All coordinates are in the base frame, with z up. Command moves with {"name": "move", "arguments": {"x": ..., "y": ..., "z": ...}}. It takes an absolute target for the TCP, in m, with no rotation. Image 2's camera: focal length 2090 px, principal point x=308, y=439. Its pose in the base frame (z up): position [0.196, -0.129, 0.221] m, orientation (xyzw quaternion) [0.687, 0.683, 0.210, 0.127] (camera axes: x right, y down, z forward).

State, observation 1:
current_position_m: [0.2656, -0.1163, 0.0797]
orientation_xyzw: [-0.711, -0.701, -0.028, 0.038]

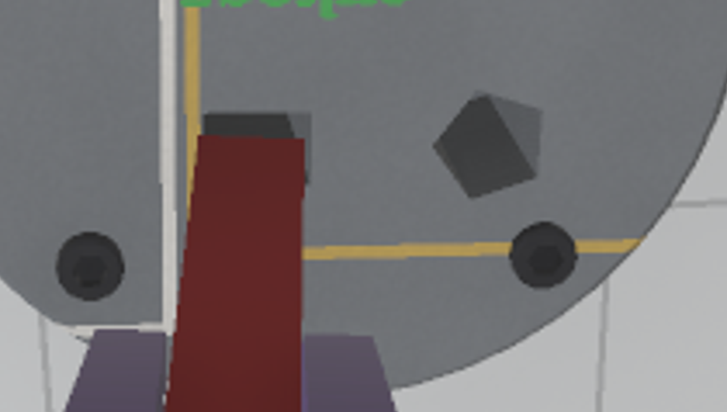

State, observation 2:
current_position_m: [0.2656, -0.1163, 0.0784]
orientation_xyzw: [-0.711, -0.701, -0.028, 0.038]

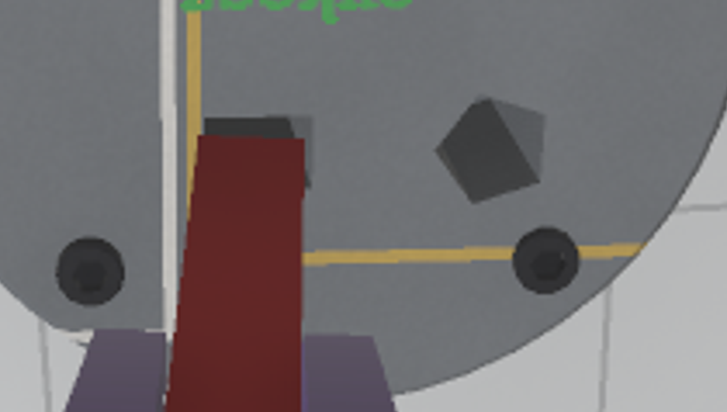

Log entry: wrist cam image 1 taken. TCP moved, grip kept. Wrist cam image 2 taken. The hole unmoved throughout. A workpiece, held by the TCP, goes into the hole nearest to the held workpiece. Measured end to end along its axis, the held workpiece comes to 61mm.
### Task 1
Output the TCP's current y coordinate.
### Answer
-0.1163

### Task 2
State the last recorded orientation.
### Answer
[-0.711, -0.701, -0.028, 0.038]
